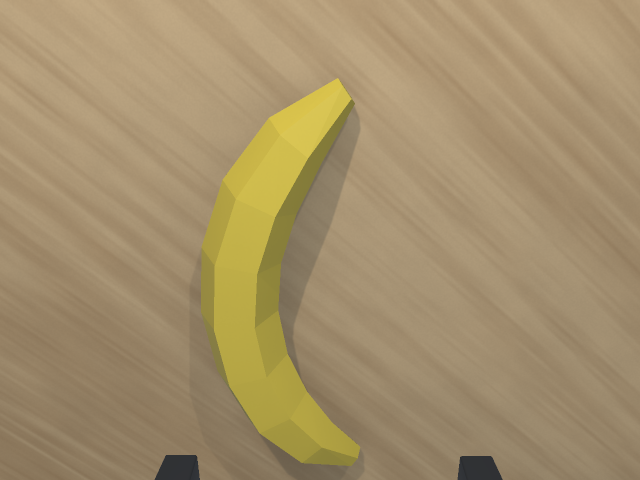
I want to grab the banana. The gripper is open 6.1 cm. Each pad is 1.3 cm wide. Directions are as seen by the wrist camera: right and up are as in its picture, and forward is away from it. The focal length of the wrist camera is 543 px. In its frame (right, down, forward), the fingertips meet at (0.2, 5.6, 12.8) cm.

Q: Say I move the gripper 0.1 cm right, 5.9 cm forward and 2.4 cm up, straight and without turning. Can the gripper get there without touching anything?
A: Yes.

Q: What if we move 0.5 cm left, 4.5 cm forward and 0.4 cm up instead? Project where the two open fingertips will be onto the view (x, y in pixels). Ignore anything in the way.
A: (215, 401) and (405, 402)

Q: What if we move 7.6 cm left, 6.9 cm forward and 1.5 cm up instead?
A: (32, 352) and (199, 352)
